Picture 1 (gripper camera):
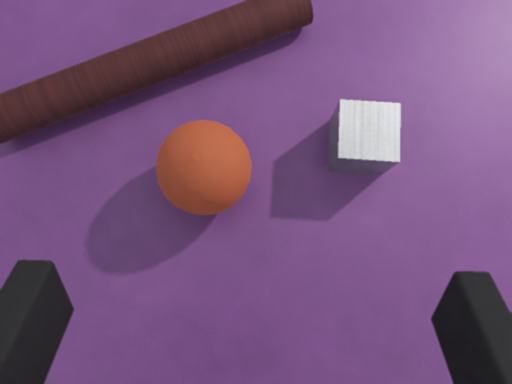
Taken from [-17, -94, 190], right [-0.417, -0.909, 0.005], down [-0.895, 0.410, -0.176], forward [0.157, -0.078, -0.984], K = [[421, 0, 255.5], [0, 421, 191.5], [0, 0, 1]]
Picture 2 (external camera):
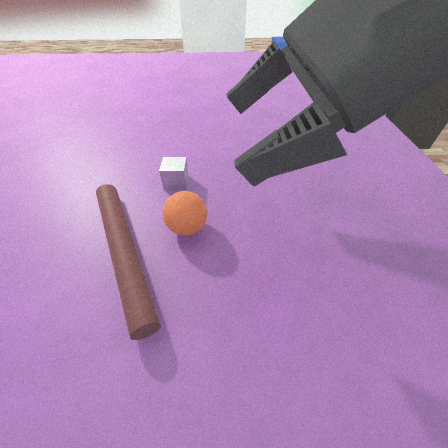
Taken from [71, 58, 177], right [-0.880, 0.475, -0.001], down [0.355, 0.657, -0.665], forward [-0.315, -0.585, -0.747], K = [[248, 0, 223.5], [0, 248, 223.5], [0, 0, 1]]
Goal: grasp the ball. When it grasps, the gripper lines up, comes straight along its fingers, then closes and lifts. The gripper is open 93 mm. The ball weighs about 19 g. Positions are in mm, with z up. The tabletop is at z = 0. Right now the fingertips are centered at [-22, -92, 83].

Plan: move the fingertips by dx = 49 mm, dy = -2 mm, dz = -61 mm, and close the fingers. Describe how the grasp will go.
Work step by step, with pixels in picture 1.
Open fingertips: [95, 166] and [322, 172]
Their height above the table: 22 mm
Way in: clear.
The fingers overlap it by 17 mm from their tips.
Width at the pads: 37 mm
Once gripped, the pads press on it about 10° from head-on.
Weight: about 19 g
Center of mass: [204, 168]
The pads can hold that.
Answer: It's held firmly, and lifts cleanly.

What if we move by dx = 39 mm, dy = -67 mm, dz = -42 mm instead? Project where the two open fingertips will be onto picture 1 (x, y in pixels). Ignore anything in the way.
[247, 106] and [496, 113]

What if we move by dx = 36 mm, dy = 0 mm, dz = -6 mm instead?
[29, 162] and [366, 171]
